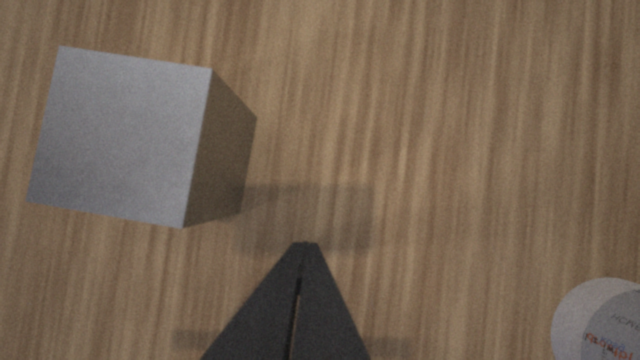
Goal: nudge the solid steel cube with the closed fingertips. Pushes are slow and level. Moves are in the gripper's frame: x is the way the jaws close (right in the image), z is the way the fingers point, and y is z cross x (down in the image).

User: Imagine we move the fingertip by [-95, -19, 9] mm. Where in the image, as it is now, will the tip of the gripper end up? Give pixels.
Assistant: [126, 203]

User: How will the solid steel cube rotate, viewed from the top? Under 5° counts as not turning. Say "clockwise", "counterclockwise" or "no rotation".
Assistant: no rotation
